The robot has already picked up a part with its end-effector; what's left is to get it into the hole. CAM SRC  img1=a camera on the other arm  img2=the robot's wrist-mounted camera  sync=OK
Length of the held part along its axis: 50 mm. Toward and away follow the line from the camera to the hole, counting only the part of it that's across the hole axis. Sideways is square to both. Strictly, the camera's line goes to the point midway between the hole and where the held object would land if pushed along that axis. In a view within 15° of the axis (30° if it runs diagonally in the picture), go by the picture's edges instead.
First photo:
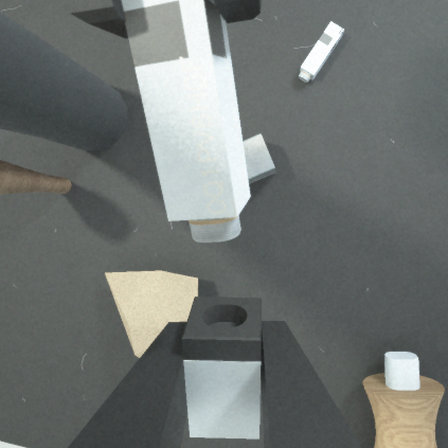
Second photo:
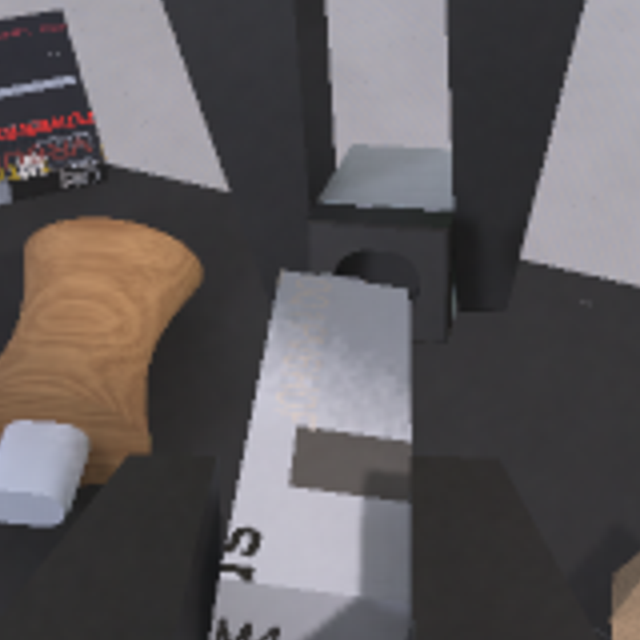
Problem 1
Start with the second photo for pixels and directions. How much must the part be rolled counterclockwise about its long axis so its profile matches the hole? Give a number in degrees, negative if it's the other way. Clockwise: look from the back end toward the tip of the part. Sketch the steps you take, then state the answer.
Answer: Across its tip, its midline runs from (294, 299) to (381, 312)
Matched to the hole, that would run from (294, 305) to (382, 306)
So it's rolled about 9° clockwise
Answer: 9
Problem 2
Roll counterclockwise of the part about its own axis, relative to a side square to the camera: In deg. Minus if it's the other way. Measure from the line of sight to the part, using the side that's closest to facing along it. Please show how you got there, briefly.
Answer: Across its tip, its midline runs from (294, 299) to (381, 312)
Square to the camera, that would run from (294, 302) to (381, 309)
So it's rolled about 4° clockwise
Answer: -4
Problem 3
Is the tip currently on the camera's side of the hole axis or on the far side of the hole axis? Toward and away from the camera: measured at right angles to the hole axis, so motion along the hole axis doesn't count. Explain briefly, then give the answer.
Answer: The second photo: tip at (338, 305), hole at (376, 283)
The first photo: tip at (216, 234), hole at (224, 315)
Let g be the gap along the axis, d the offset away from the second photo's camera, and s the offset to the right in the second photo
s ≈ -3.1 mm
In the second photo it looks 3.6 mm out along the axis: 0.42 g + 0.91 d + 0.02 s = 3.6
In the first photo it looks 15.2 mm out along the axis: 0.78 g + 0.56 d + 0.29 s = 15.2
Solving: g = 26.5 mm, d = -8.2 mm
Answer: camera's side
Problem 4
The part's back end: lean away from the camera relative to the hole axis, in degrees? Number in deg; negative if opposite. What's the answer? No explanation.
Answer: 0
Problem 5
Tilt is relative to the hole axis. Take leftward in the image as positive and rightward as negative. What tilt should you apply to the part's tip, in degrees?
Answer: -9°
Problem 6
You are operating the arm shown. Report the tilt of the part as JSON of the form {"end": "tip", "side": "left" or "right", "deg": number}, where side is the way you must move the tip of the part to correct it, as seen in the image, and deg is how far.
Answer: {"end": "tip", "side": "right", "deg": 9}
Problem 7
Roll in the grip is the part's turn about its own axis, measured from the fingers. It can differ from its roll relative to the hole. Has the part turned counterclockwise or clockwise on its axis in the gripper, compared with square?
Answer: clockwise
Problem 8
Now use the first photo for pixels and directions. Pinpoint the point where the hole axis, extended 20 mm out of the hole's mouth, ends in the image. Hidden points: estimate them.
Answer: (222, 243)
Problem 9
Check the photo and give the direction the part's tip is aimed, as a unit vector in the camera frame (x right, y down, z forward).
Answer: [0.13, 0.95, 0.29]
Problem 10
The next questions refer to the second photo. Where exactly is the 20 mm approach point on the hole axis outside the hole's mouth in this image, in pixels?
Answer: (348, 354)
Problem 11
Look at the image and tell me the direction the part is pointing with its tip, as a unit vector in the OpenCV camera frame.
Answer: [-0.02, -0.25, 0.97]
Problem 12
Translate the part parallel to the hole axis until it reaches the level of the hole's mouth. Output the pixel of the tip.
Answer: (377, 217)
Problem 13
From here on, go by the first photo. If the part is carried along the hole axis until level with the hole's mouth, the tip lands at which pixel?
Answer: (220, 341)
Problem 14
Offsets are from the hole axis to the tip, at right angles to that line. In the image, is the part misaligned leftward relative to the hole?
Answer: Yes
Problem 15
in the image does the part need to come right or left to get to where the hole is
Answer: right
